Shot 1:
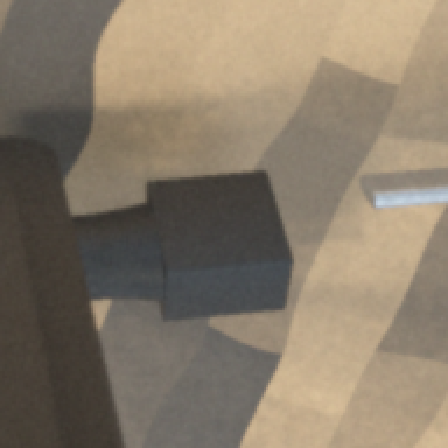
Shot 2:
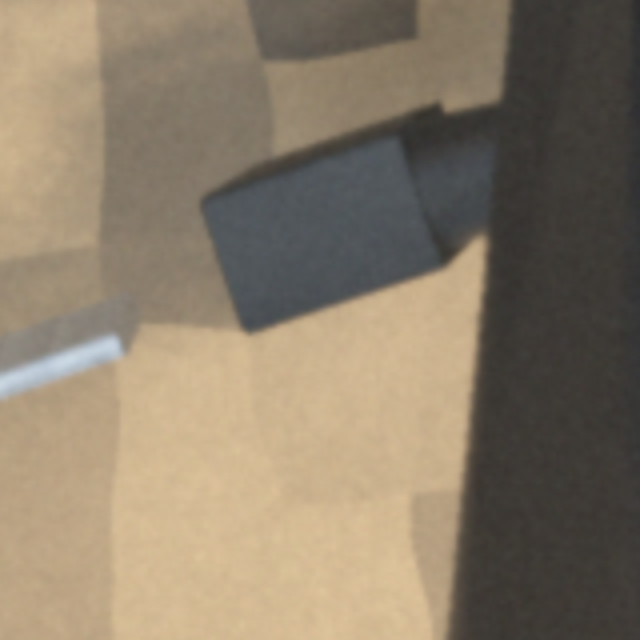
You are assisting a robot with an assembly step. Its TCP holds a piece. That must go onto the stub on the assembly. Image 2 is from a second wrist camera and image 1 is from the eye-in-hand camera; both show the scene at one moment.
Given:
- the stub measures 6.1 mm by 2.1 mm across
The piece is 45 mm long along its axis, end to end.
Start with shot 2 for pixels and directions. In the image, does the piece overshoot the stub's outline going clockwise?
Yes.
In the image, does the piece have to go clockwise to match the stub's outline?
No.
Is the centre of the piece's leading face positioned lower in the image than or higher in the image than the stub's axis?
Higher
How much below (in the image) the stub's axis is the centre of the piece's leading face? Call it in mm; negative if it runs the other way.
-2.1
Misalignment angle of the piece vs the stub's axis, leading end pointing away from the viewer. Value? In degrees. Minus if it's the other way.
1
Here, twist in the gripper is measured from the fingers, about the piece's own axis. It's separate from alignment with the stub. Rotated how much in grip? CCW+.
-23°
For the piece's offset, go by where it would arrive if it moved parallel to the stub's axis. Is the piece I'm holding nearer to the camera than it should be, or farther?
It's nearer than it should be.
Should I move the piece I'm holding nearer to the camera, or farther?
I should move it farther.
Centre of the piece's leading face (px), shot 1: (276, 239)
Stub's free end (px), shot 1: (367, 191)
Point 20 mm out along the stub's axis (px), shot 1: (195, 207)
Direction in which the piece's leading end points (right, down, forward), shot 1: [1.00, -0.09, 0.03]
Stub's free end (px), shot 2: (129, 322)
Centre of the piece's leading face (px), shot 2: (250, 246)
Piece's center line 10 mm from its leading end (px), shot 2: (387, 200)
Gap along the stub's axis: 11.2 mm
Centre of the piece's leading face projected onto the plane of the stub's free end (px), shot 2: (98, 300)
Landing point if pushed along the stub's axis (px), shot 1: (373, 230)
